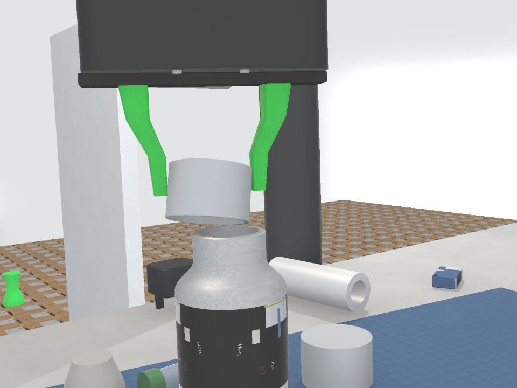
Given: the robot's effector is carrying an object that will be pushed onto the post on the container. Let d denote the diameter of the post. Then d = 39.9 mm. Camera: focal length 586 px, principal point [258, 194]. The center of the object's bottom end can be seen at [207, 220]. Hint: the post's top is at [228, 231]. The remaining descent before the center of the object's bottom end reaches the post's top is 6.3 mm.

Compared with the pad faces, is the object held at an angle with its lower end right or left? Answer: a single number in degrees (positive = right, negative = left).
-8
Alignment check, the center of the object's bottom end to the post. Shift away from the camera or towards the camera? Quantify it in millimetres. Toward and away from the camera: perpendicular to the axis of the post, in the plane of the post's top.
Can't tell exactly from this view: probably between 4 mm towards and 10 mm away. I'd look again from closer, or from another side.
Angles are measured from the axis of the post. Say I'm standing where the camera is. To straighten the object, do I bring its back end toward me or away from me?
Toward
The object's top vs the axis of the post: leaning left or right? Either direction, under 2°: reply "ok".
right
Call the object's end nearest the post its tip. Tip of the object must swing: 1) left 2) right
2
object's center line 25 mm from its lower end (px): [210, 174]
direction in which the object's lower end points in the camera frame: [-0.05, 0.99, -0.15]
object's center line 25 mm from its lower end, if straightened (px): [205, 174]
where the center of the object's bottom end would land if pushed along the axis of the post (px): [207, 232]
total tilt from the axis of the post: 16°
